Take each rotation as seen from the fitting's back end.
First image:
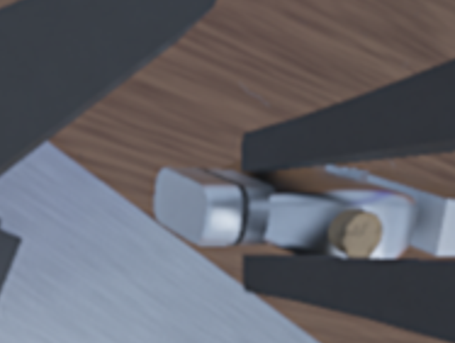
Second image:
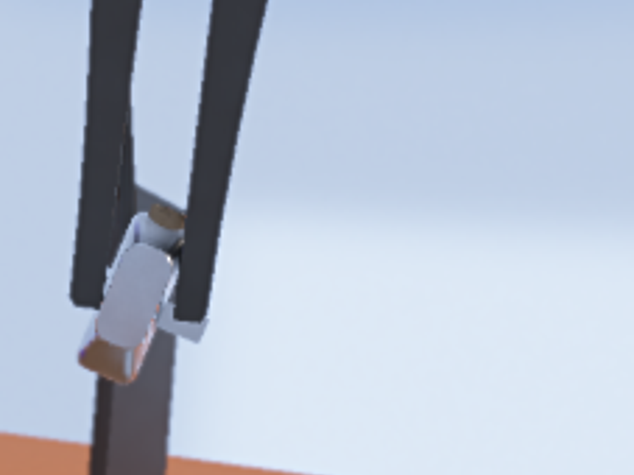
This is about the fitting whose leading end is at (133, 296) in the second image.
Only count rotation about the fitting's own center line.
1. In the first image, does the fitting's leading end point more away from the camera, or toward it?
Toward
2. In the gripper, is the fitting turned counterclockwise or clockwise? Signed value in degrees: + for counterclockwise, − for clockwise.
15
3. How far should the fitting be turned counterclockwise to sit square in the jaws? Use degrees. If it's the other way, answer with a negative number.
-15
